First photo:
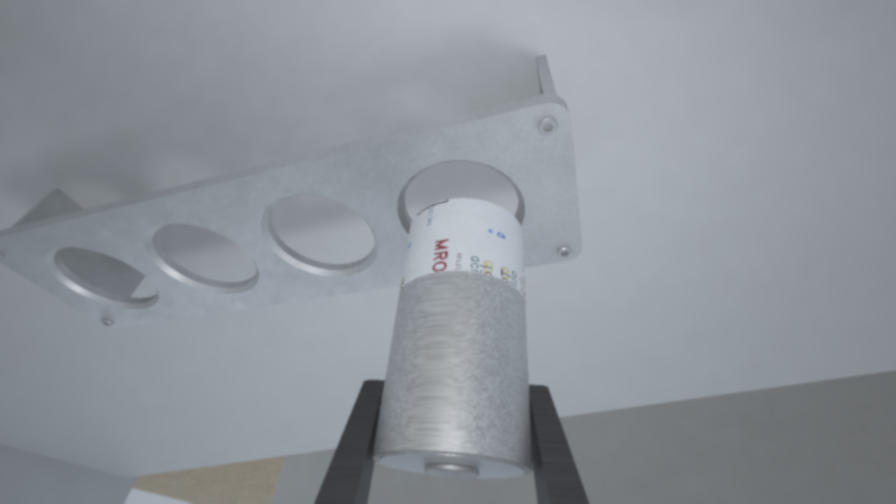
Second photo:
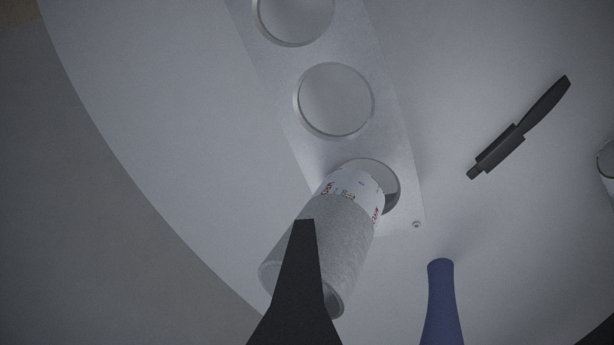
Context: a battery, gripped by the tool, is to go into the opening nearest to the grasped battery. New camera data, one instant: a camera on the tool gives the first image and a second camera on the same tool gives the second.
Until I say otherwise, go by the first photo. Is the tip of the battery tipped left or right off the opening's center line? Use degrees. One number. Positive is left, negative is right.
-1
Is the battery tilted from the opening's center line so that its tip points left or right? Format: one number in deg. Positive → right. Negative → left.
1
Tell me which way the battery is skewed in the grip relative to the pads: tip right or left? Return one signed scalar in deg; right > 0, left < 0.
2
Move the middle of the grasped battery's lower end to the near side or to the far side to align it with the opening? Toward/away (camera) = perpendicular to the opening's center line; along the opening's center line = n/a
near side
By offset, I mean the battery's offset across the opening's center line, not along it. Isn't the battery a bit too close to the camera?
No
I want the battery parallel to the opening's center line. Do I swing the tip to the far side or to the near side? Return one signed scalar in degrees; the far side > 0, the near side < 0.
7
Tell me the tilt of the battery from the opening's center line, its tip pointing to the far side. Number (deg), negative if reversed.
-7
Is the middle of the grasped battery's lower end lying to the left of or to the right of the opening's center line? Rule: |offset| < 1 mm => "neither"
right
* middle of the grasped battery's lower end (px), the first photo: (465, 235)
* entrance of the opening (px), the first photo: (460, 213)
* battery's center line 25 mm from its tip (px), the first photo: (461, 311)
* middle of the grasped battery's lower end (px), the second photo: (352, 196)
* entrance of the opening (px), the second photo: (364, 190)
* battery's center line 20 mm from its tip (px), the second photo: (339, 221)
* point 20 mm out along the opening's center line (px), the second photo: (358, 215)
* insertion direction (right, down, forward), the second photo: [0.30, -0.51, 0.80]
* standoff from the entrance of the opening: 3.7 mm
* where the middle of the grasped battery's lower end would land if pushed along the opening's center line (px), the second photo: (353, 192)
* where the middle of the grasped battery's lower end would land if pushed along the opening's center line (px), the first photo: (465, 227)
